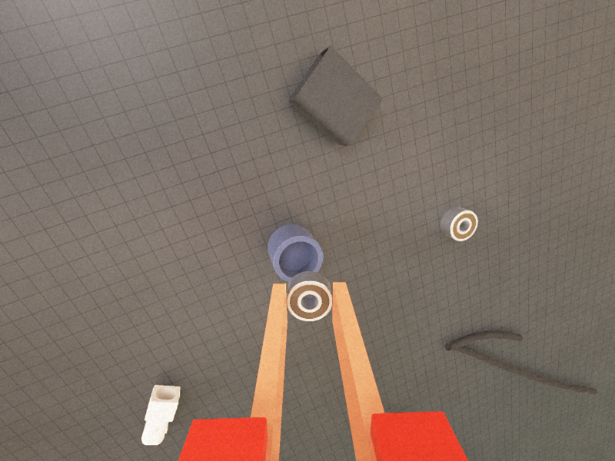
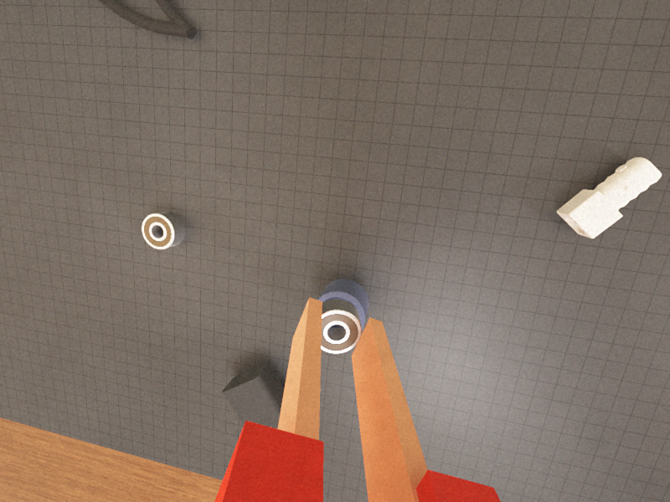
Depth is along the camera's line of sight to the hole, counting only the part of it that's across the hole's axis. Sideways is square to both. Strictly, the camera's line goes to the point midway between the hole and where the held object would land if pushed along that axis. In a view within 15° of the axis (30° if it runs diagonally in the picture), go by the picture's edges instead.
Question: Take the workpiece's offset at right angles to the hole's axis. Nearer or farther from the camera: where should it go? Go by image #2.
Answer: farther

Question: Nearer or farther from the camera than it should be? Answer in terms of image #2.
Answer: nearer

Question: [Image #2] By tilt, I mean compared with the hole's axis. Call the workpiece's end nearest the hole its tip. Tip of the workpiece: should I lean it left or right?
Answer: Right.
